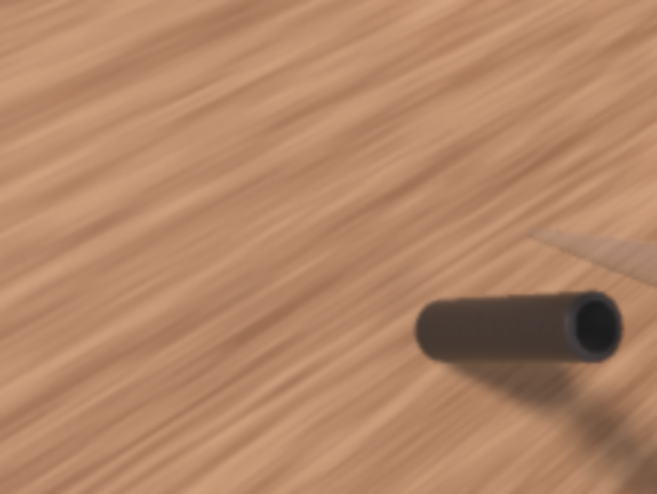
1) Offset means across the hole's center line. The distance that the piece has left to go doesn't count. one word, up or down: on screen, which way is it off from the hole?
up
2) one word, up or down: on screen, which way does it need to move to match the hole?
down
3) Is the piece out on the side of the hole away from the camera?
No
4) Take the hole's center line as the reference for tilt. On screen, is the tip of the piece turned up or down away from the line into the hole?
up
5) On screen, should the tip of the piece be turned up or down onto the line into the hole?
down
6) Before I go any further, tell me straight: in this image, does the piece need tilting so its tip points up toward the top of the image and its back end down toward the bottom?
No
